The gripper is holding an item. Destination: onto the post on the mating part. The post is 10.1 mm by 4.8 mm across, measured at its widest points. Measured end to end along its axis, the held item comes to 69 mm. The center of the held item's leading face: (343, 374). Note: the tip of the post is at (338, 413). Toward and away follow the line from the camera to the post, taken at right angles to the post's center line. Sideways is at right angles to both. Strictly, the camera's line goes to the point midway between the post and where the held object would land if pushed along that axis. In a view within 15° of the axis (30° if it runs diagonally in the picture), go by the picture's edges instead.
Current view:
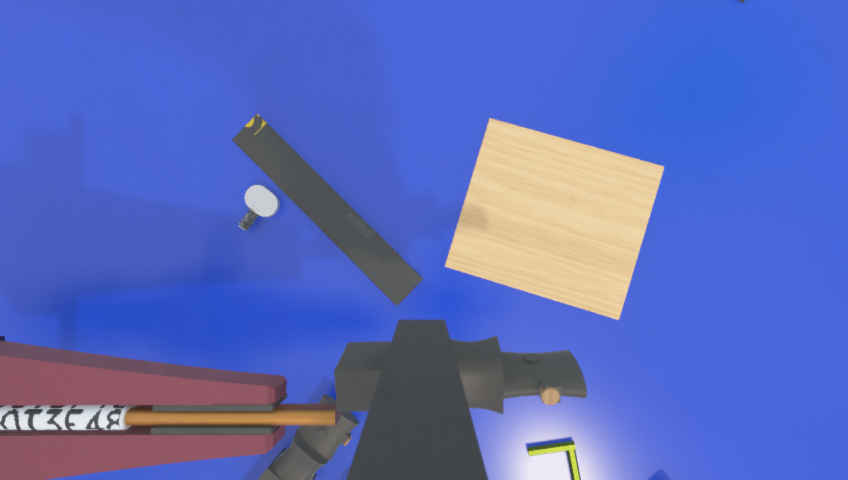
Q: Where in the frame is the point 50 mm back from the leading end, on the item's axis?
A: (508, 373)
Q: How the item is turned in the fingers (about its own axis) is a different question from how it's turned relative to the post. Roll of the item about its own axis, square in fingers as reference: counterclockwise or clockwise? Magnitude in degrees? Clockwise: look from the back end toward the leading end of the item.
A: 0 degrees
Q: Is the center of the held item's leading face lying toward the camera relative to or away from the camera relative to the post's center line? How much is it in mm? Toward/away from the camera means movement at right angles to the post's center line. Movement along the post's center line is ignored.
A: Toward, 7.4 mm
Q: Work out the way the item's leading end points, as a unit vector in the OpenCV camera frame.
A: [-1.00, 0.03, 0.06]
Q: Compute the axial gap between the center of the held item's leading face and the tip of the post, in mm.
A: 2.1 mm
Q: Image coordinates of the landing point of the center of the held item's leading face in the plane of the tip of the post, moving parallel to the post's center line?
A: (336, 374)
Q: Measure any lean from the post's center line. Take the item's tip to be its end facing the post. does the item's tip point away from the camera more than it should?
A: yes
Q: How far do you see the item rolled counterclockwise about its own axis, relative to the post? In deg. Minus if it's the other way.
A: 18
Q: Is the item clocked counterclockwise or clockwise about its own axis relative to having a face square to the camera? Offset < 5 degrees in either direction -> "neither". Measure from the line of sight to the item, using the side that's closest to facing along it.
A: Counterclockwise
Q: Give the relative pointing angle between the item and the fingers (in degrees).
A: 87 degrees
